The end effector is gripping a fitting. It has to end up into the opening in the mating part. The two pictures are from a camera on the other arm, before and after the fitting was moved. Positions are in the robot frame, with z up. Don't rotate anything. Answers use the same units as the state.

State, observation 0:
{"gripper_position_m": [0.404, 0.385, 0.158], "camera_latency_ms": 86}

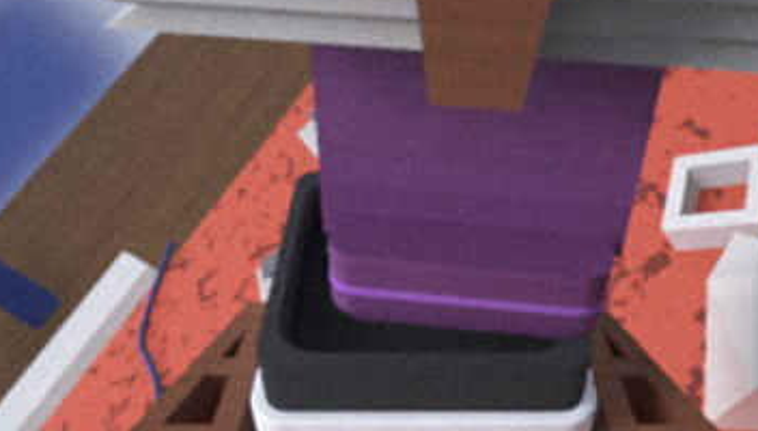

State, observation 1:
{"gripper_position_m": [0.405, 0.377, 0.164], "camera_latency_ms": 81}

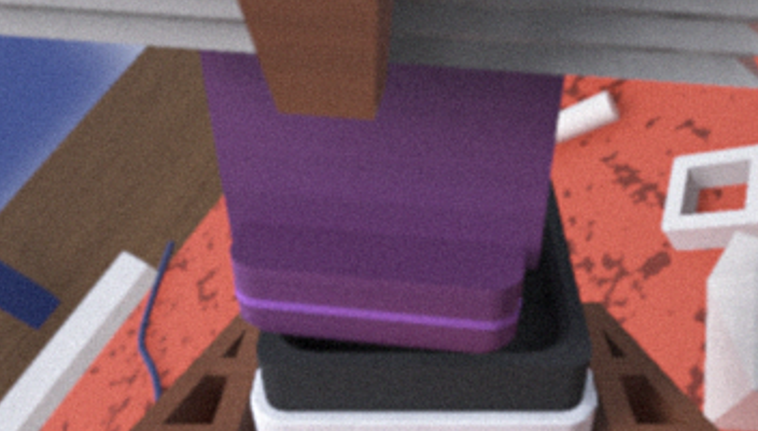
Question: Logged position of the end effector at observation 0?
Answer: [0.404, 0.385, 0.158]

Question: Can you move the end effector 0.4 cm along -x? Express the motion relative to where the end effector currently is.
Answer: [-0.004, 0.000, 0.000]
